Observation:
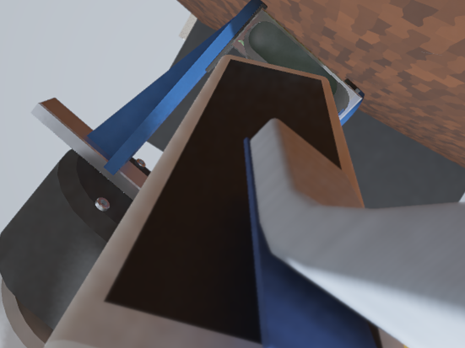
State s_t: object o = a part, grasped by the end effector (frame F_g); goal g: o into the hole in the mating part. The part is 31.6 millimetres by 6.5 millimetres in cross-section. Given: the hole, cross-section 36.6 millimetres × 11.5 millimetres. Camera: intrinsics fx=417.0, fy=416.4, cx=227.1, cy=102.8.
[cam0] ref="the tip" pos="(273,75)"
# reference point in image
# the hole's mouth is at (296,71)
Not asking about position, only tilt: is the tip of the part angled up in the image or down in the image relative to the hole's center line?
Up
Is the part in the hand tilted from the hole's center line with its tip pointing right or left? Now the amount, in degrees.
Right, 2 degrees
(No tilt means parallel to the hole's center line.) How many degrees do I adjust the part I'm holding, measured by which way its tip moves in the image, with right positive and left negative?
-2°
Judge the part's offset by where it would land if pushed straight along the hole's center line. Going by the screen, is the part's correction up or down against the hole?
The correction is up on the screen.
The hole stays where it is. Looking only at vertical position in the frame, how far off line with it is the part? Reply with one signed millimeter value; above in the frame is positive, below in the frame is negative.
-0.8 mm
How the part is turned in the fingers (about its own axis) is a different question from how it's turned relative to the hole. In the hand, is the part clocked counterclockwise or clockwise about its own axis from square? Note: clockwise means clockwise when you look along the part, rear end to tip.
Counterclockwise
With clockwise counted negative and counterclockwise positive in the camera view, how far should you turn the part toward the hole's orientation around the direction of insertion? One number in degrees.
-29°
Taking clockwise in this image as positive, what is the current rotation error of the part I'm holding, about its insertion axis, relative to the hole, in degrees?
-29°
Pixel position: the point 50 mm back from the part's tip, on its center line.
(262,158)
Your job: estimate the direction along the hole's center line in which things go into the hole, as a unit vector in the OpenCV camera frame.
[0.11, -0.20, 0.97]
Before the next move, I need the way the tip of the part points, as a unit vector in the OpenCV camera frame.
[0.14, -0.35, 0.93]
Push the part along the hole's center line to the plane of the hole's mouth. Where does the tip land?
(273,73)
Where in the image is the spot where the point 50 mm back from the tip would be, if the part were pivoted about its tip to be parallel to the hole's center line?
(272,113)
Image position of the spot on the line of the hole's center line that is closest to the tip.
(297,72)
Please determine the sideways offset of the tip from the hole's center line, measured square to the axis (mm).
6.7 mm
